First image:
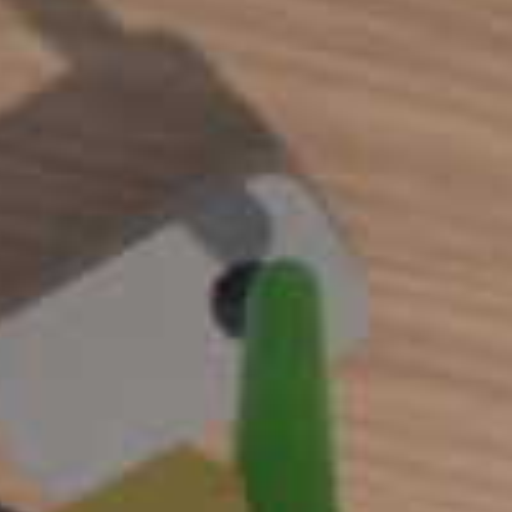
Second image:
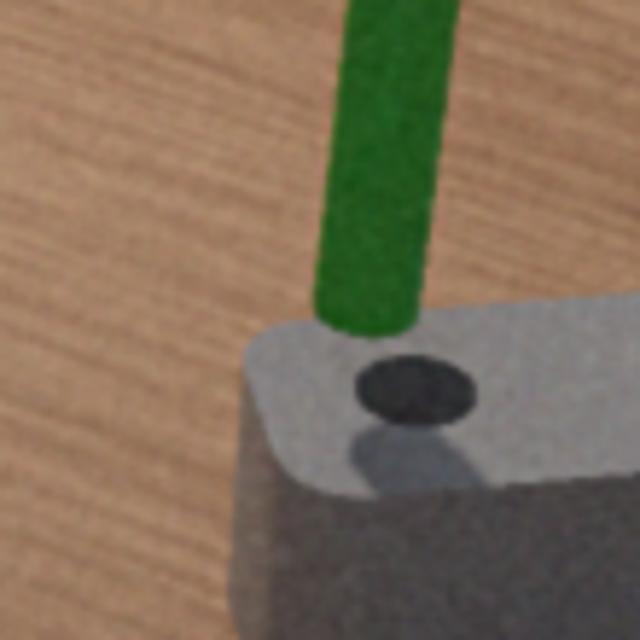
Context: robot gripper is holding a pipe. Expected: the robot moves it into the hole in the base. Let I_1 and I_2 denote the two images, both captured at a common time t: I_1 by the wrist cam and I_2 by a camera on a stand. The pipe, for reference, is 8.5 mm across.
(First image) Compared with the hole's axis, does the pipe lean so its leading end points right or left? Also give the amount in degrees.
Right, 1.3°
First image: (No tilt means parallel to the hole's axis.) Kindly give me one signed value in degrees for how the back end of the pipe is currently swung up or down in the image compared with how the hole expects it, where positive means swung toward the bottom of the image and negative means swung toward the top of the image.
+2.7°
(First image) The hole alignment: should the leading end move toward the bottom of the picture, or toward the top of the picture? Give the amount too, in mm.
Down, 3 mm
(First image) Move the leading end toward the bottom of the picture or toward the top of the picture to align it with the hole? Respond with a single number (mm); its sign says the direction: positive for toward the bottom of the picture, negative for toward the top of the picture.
+3
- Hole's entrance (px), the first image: (250, 301)
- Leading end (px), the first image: (285, 294)
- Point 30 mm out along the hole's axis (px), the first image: (249, 369)
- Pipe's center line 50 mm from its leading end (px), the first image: (283, 458)
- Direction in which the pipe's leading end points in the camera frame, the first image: [0.06, -0.11, 0.99]
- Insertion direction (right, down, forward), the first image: [0.03, -0.06, 1.00]
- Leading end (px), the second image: (365, 309)
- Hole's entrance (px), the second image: (416, 391)
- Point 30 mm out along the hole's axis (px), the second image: (445, 66)
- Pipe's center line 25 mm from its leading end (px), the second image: (400, 27)
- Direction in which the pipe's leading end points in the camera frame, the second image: [-0.09, 0.86, 0.51]
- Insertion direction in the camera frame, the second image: [-0.05, 0.84, 0.54]
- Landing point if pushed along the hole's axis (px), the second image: (357, 398)
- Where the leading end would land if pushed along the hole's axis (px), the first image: (283, 279)
